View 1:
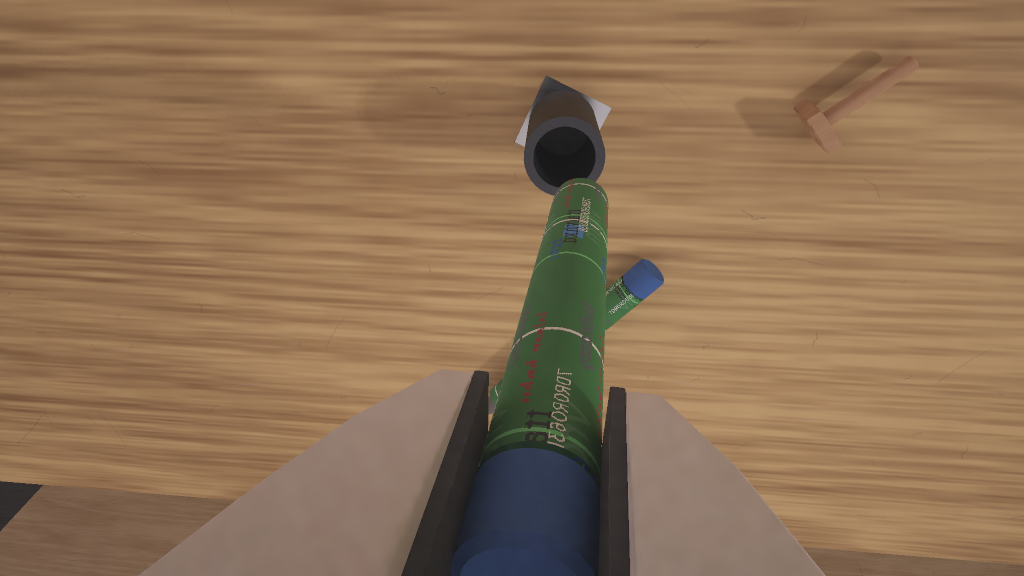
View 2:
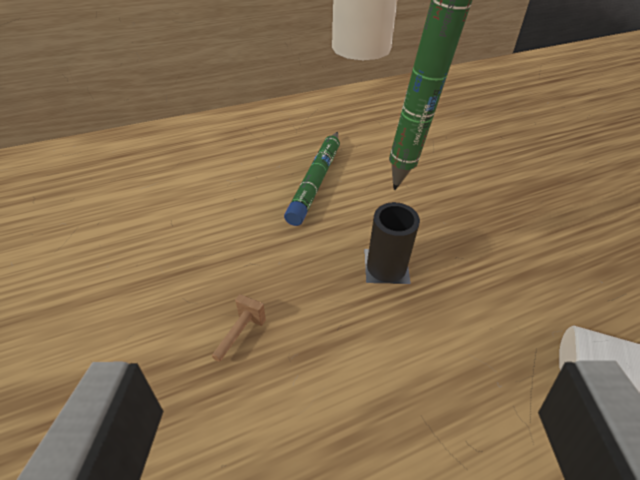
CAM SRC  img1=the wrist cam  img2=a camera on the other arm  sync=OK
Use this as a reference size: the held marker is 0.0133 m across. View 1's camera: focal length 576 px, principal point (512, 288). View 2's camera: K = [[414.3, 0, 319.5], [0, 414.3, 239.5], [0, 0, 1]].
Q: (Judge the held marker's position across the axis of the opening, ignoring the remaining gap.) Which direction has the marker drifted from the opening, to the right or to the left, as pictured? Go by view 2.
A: It has drifted to the left.
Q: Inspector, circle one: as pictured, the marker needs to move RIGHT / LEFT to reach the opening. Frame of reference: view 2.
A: Right
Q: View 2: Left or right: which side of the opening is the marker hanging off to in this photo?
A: left
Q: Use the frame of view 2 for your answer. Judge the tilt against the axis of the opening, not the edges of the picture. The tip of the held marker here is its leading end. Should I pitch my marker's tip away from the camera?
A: Yes.
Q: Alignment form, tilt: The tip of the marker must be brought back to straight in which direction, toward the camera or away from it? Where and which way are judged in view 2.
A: The tip must be brought back 2.9° away from the camera.
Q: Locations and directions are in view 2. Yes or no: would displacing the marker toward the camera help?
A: No
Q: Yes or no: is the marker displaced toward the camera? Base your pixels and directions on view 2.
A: Yes
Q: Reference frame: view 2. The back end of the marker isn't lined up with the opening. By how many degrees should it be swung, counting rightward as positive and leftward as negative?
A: -4.6°
